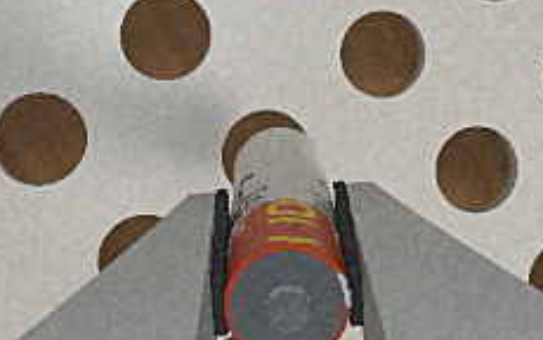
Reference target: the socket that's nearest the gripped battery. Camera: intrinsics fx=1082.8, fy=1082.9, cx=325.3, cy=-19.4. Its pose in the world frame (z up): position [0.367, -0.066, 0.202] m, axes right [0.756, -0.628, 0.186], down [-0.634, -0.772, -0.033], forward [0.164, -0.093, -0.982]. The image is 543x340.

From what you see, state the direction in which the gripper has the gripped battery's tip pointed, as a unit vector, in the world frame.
[0.20, 0.04, -0.98]
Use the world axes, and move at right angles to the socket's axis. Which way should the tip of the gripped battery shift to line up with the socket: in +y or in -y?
+y
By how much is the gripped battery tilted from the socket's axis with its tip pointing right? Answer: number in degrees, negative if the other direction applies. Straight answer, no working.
7
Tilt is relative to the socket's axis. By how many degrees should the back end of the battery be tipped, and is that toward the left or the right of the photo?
7°, toward the right.
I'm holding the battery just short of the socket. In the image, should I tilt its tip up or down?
Down
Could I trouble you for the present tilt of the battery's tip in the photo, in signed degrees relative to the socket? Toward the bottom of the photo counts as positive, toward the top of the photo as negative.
-9°
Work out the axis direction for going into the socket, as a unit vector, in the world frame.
[0.00, 0.00, -1.00]
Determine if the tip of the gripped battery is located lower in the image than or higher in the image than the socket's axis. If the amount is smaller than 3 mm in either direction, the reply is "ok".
ok
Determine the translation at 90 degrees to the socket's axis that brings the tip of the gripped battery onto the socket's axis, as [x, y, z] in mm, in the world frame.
[0.3, 1.0, 0.0]
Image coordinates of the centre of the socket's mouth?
(266, 155)
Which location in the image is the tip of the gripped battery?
(279, 171)
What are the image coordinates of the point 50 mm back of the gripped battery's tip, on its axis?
(287, 306)
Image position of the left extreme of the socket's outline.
(221, 156)
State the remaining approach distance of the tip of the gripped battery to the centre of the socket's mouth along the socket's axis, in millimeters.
Can't tell exactly when looking along the axis: probably 7 to 26 mm. A look from the side would settle it.
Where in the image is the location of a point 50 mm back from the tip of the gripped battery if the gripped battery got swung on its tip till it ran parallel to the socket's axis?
(344, 233)
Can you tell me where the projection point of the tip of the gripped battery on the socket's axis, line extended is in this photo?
(277, 165)
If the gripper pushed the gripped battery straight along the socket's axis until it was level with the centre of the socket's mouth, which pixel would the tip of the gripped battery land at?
(268, 160)
